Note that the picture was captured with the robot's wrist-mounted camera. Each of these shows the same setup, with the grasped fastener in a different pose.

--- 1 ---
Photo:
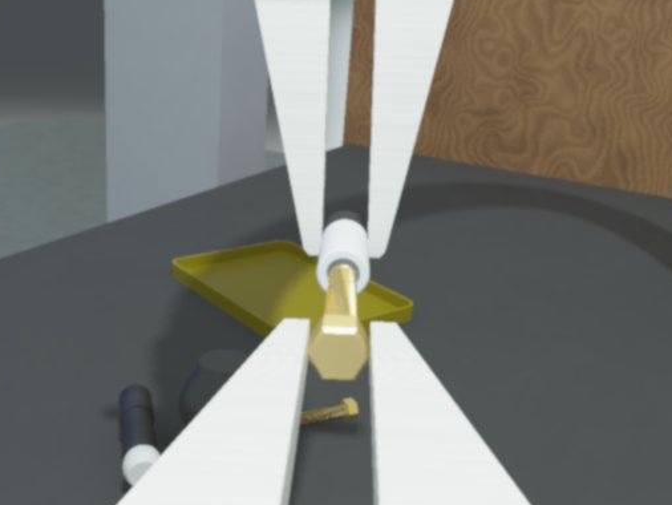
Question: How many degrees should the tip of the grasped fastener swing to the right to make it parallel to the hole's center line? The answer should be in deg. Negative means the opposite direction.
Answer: 0
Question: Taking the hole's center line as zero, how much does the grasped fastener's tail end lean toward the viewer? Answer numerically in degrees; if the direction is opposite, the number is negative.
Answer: 0
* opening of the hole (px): [342, 274]
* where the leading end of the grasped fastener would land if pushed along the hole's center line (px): [342, 274]
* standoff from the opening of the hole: 2 mm

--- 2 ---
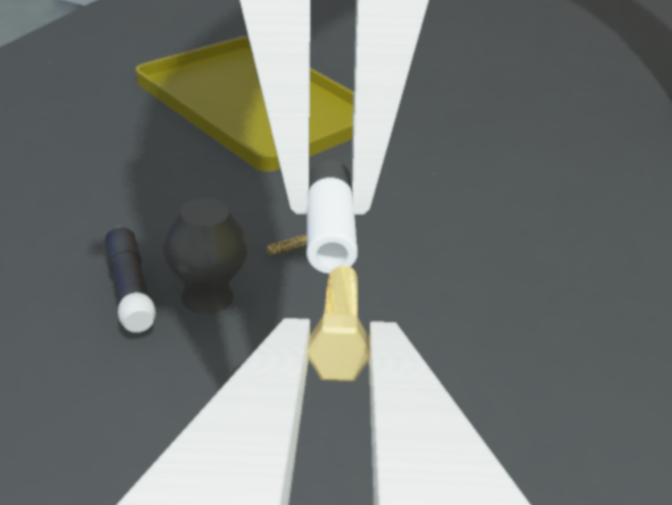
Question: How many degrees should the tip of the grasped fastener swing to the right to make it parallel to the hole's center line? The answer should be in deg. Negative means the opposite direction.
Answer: -2
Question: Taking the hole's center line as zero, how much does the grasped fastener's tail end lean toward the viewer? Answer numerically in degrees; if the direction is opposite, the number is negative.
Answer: 20
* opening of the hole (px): [332, 254]
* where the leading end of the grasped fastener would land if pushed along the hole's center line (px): [340, 242]
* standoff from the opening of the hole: 13 mm

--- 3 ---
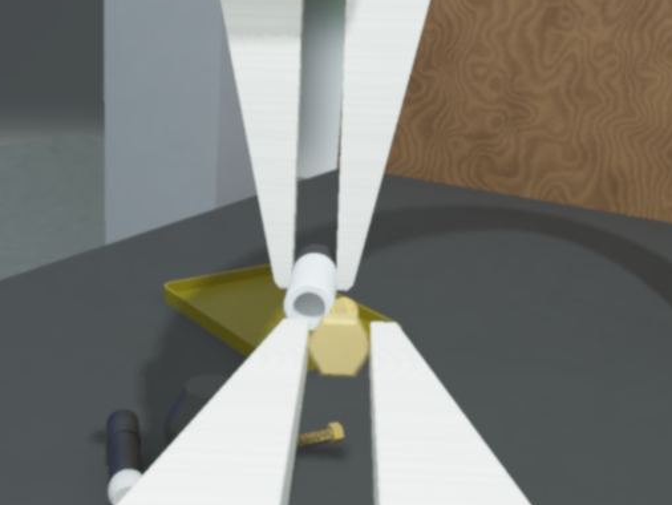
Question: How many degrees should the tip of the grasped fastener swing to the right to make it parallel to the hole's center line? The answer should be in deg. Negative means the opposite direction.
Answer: -2
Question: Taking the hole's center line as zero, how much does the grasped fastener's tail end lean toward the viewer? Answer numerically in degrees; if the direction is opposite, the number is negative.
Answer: 11
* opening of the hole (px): [309, 307]
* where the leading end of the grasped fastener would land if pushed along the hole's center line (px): [344, 299]
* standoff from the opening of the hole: 8 mm

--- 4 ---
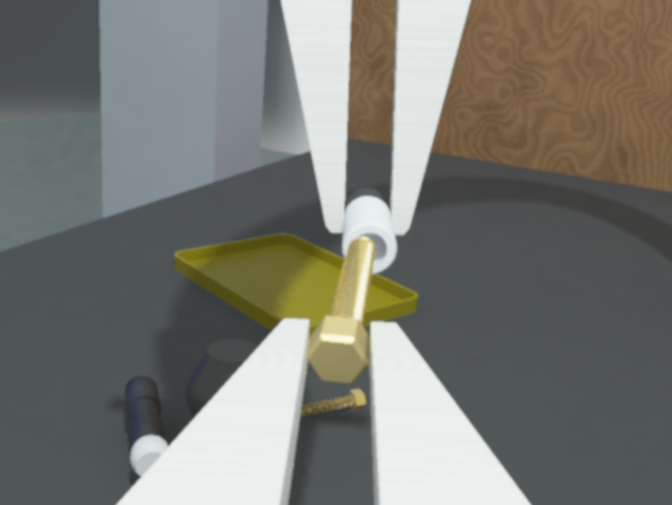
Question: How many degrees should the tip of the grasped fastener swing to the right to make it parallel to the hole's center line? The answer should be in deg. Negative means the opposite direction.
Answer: -8
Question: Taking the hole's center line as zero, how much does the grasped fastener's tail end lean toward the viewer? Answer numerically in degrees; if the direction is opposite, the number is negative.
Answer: -11
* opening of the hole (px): [369, 249]
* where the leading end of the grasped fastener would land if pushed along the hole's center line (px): [362, 247]
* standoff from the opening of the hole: 1 mm
